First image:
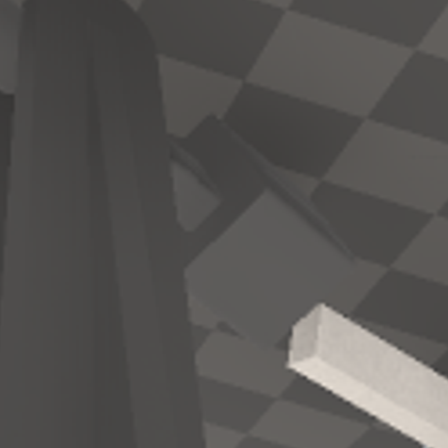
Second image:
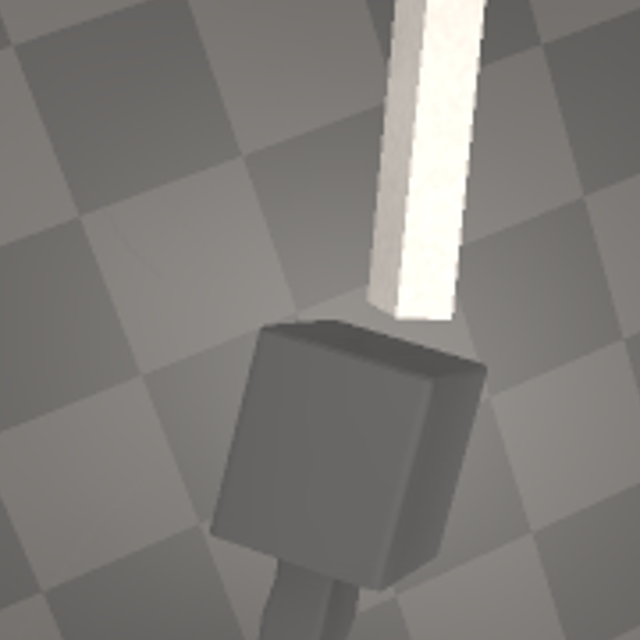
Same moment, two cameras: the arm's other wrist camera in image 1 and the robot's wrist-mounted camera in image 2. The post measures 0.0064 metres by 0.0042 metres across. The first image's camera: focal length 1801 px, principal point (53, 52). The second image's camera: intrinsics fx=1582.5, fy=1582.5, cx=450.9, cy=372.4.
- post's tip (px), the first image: (304, 334)
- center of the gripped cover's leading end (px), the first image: (283, 268)
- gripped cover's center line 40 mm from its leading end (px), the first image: (38, 71)
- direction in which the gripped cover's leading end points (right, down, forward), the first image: [0.67, 0.55, 0.51]
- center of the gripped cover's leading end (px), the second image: (379, 346)
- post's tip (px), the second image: (408, 310)
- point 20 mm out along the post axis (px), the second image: (382, 574)
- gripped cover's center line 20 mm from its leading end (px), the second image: (316, 592)
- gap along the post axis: 3.9 mm
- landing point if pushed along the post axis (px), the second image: (384, 295)
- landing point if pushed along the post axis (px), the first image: (309, 284)

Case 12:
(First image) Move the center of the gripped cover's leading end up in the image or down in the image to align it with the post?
down

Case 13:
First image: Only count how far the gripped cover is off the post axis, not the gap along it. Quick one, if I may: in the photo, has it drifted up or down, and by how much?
Up, 5.0 mm

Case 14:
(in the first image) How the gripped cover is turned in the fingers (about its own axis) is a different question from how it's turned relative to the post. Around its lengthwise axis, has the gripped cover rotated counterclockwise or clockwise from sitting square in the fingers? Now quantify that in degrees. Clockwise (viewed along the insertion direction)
counterclockwise, 16 degrees

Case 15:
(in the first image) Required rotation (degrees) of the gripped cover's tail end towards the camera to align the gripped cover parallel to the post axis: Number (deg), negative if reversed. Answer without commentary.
-7

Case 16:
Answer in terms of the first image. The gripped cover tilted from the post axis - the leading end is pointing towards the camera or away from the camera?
away

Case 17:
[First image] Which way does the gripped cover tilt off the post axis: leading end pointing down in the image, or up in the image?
down

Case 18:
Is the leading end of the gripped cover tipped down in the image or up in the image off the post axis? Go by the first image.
down

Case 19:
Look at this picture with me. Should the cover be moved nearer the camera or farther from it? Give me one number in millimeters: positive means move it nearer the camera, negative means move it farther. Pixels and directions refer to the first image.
+4.0 mm

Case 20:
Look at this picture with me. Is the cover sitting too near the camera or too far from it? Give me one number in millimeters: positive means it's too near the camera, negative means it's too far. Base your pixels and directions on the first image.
-4.0 mm

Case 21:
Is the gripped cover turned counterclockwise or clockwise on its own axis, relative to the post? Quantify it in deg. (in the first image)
counterclockwise, 38 degrees

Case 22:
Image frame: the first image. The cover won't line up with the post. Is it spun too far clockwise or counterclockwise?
It's spun 38° too far counterclockwise.

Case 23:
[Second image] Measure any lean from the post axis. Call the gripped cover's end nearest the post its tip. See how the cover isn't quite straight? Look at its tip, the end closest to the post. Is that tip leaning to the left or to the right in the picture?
Right

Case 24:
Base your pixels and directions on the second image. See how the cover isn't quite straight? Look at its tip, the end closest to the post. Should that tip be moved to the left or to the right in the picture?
Left
